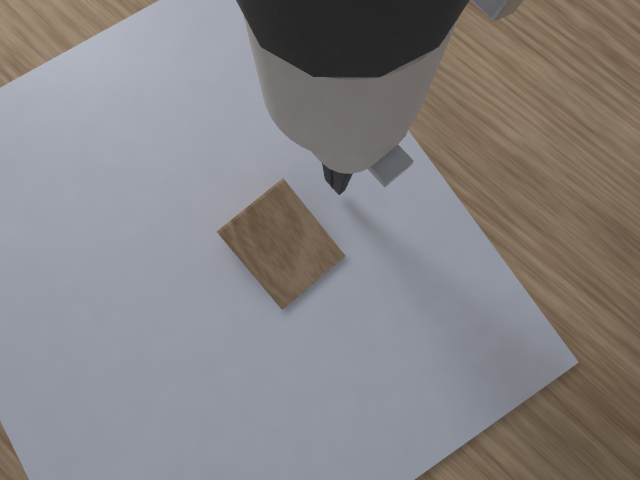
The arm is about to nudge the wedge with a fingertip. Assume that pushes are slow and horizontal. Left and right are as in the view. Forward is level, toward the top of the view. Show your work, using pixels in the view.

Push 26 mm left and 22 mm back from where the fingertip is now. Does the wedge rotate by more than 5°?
Center of mass: [275, 236]
Path: [334, 185] to [298, 214]
The line of the push goes through the center of mass.
That leaves almost no lever to turn it.
Answer: No
